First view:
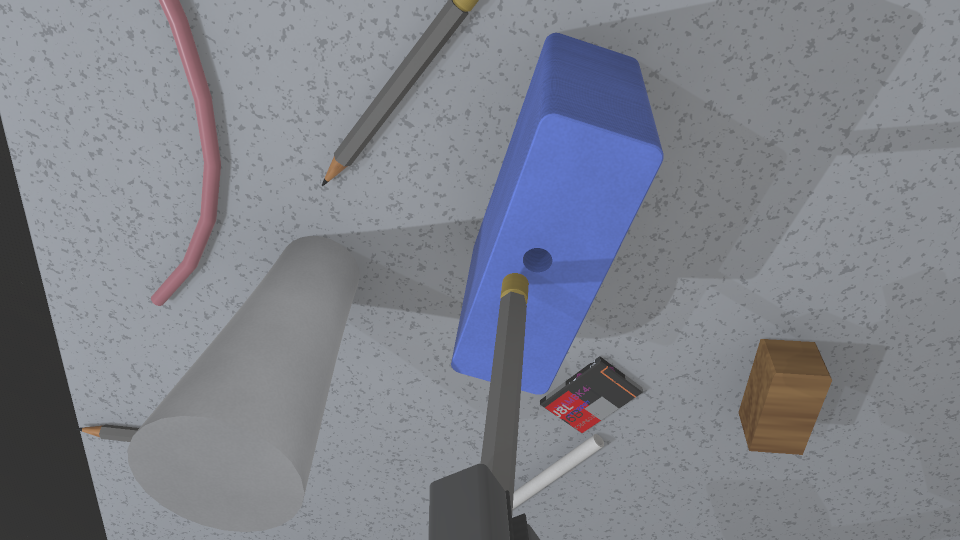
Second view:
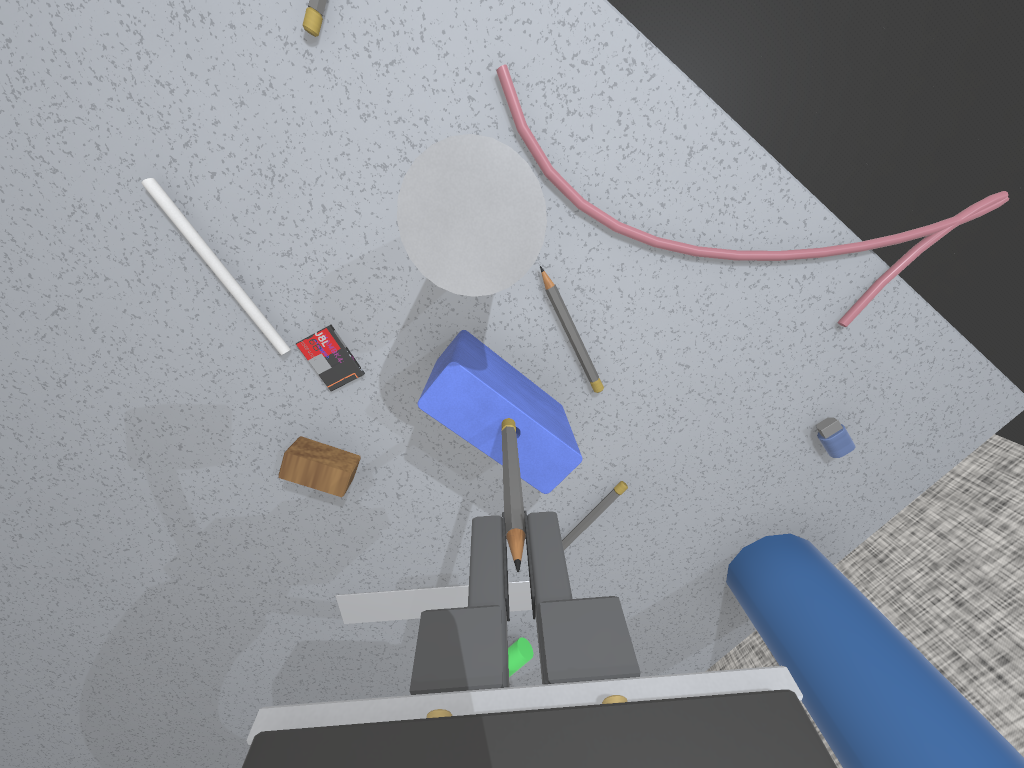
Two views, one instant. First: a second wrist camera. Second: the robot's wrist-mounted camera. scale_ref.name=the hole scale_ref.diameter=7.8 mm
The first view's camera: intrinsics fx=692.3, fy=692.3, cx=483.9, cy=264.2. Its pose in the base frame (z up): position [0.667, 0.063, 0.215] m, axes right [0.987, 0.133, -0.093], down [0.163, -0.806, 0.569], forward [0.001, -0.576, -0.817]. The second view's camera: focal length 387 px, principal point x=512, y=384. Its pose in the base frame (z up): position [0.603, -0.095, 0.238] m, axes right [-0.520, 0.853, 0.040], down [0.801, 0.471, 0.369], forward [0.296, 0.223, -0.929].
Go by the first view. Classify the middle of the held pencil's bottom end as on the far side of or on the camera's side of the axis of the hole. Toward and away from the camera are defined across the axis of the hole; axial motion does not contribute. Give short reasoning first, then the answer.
The first view: leading end at x=515, y=281, hole at x=537, y=260
The second view: leading end at x=508, y=423, hole at x=513, y=433
Let g be the gap along the axis, d the offset away from the first view's camera, and s the offset to the right in the first view
s ≈ -5.3 mm
In the first view it looks 5.9 mm out along the axis: 0.56 g + 0.83 d + 0.02 s = 5.9
In the second view it looks -4.8 mm out along the axis: 0.48 g - 0.43 d + 0.76 s = -4.8
Solving: g = 3.0 mm, d = 5.2 mm
Answer: far side
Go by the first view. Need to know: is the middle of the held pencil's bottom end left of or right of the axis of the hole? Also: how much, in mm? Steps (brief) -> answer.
Leading end at x=515, y=281, hole at x=537, y=260
Gap along the axis ≈ 3.1 mm
Pushed straight in, it lands at x=516, y=274
Its miss has a component of 20.0 px left
Scale that way ≈ 3.77 px/mm
Offset = 20.0 / 3.77 = 5.3 mm
Answer: left, 5.3 mm
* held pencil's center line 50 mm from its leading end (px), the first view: x=502, y=424
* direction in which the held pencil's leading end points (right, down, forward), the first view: [0.09, -0.57, 0.82]
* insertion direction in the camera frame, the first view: [0.09, -0.57, 0.82]
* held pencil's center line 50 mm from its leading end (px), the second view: x=512, y=485
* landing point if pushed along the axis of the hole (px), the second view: x=508, y=420
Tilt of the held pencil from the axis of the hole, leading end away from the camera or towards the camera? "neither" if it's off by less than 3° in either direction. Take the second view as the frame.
neither
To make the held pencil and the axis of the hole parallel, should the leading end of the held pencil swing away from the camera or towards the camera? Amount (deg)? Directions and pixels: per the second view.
0°
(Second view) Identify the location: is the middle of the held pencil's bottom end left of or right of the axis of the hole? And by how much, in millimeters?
left, 2.0 mm
